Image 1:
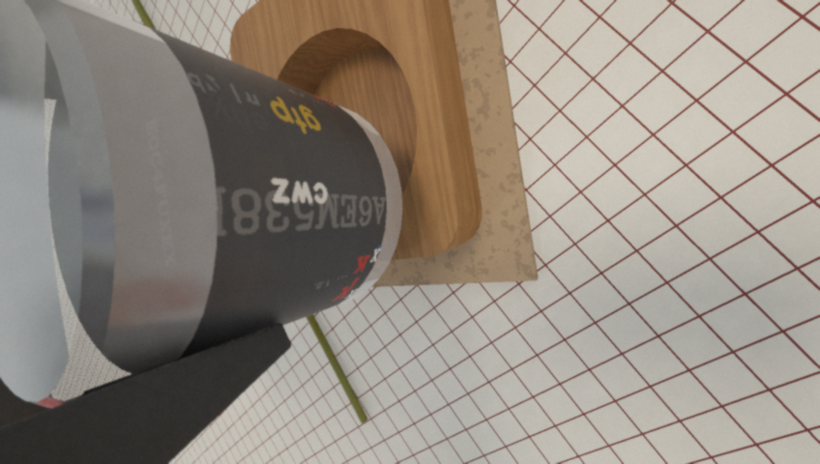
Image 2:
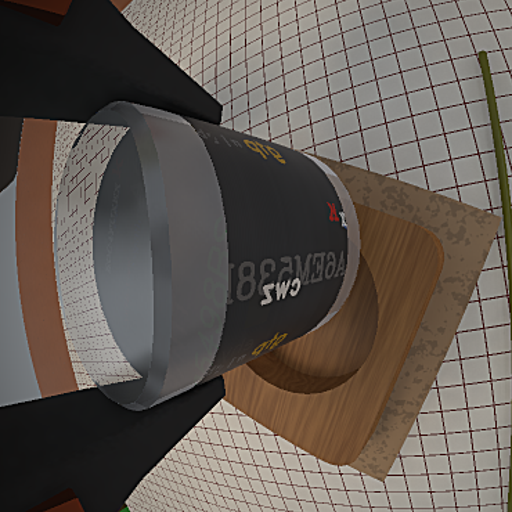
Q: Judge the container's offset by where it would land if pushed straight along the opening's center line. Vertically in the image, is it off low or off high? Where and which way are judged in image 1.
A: Low
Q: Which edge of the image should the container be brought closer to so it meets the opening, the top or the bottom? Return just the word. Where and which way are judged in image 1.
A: top
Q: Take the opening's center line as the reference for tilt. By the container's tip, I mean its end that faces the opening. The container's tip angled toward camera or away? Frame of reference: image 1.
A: away
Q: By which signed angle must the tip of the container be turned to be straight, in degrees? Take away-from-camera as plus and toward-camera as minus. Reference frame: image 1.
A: -3°
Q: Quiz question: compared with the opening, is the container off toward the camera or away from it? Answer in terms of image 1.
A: Toward it
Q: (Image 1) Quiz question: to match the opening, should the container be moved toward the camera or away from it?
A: Away from it
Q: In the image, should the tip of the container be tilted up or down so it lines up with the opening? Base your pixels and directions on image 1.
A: up
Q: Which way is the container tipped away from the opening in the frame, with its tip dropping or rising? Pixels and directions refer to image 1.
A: dropping
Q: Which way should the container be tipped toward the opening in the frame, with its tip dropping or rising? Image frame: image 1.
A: rising
